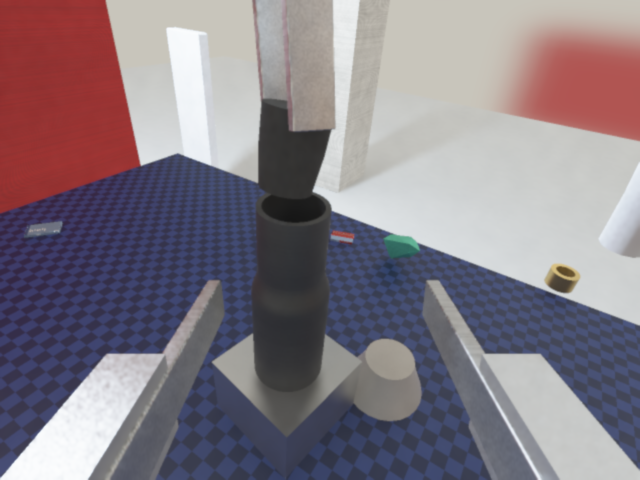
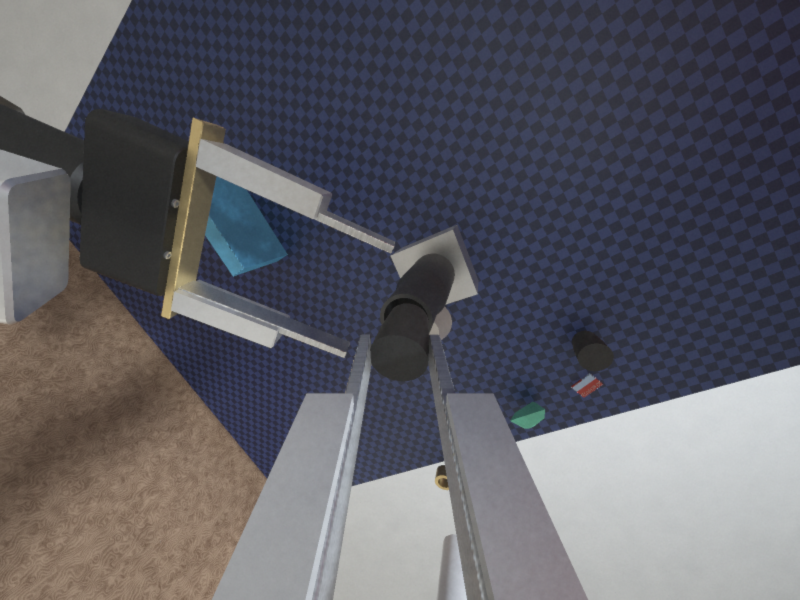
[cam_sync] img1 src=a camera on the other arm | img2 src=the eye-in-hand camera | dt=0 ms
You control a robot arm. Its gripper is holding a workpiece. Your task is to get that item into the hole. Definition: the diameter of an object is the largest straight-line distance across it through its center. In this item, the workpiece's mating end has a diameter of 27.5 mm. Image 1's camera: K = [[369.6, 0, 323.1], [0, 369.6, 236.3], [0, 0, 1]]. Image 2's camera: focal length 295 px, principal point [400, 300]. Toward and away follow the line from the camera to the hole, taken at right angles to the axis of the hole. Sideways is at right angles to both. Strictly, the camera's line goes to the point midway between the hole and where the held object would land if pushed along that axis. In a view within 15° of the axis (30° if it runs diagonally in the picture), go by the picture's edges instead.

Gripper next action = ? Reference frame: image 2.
Tilt the workpiece's back end 9 degrees left and 7 degrees closer to the camera, pivoting on its leading end. Shift the workpiece 1.7 mm left and 4.1 mm farther from the camera. Then guide it straight in.
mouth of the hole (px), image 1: [293, 205]
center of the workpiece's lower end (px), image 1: [285, 188]
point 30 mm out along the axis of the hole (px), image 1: [296, 138]
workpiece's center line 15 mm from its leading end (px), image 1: [291, 154]
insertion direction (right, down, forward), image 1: [-0.08, 0.83, 0.56]
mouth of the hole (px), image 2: [405, 319]
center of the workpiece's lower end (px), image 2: [408, 320]
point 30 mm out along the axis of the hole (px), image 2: [391, 342]
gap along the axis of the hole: 6.9 mm
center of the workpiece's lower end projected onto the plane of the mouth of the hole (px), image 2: [411, 315]
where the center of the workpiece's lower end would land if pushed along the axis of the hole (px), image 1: [285, 202]
